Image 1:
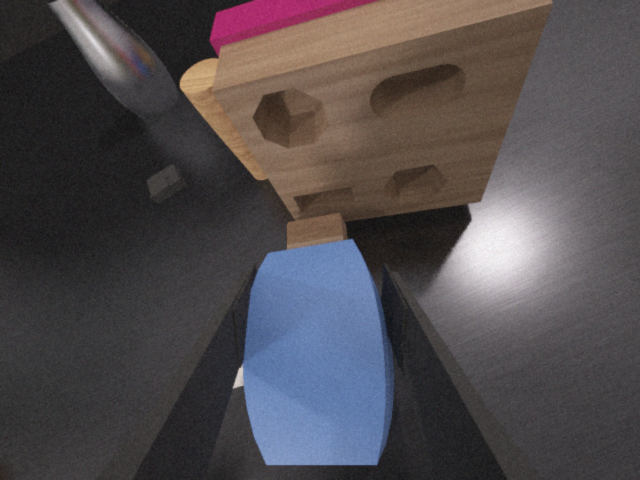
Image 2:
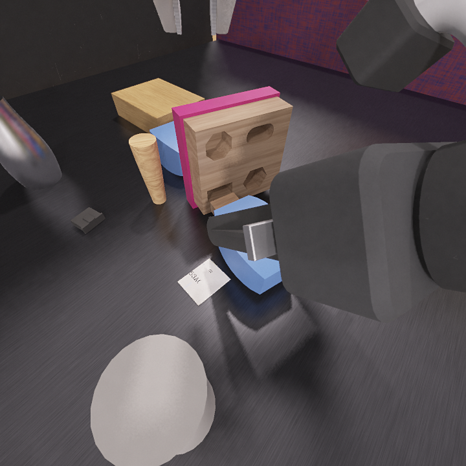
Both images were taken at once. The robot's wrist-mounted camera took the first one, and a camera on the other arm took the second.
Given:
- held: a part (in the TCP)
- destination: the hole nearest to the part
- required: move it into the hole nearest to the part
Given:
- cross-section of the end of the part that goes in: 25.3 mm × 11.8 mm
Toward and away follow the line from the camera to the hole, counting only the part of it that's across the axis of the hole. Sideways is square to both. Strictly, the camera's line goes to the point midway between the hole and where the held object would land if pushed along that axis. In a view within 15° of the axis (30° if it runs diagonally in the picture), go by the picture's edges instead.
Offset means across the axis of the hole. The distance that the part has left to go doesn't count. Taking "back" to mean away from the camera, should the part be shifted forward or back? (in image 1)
forward

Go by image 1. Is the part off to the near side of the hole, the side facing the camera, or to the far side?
far

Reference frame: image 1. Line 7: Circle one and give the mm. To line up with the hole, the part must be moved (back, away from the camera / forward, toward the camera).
Forward, toward the camera, 1.4 mm

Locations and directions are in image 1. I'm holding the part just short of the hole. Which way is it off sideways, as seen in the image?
Left.

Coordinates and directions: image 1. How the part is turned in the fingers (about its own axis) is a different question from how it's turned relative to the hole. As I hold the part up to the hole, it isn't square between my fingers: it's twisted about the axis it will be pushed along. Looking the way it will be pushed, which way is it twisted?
Counterclockwise

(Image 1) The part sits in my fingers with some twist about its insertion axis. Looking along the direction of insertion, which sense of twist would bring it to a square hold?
Clockwise

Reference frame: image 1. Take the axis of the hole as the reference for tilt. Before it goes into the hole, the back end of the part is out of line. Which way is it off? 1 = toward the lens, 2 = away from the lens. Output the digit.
2

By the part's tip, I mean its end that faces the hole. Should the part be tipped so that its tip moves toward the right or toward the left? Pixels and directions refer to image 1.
Its tip should move toward the right.
